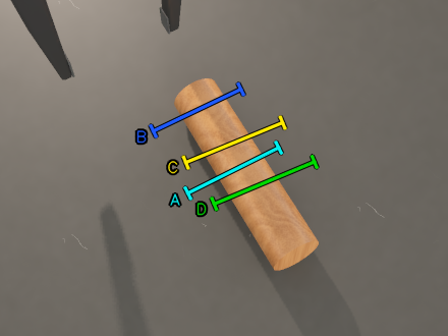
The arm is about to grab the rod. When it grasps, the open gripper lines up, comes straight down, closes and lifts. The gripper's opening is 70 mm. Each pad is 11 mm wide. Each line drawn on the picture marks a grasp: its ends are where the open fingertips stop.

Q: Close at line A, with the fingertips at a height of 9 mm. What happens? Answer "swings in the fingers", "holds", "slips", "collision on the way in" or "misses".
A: holds
